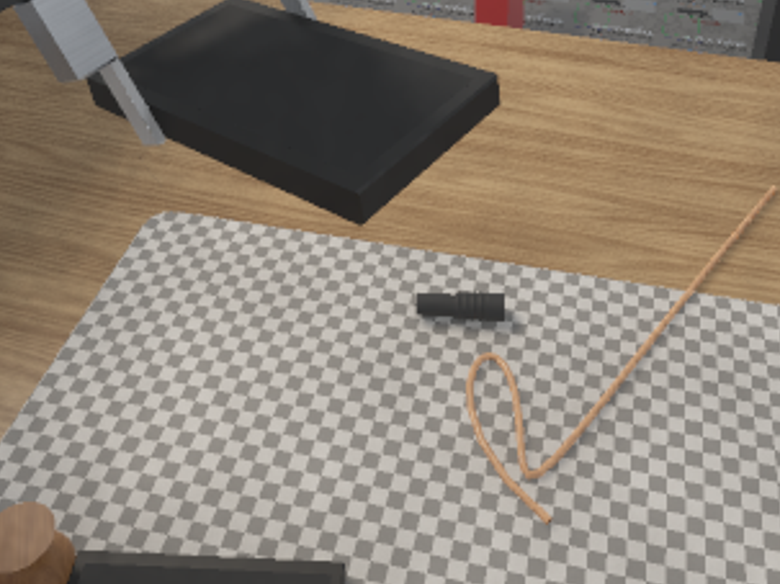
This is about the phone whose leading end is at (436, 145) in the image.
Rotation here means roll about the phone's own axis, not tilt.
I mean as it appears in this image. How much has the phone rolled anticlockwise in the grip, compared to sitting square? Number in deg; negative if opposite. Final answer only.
-4
